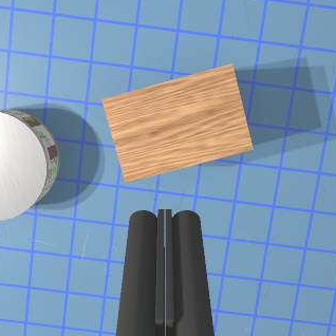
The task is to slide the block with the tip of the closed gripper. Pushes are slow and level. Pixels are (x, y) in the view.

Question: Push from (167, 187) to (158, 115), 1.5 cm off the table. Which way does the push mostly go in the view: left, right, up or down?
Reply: up

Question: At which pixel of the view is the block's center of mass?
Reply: (176, 121)

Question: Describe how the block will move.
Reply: It slides, and turns clockwise by about 30° (seen from above).
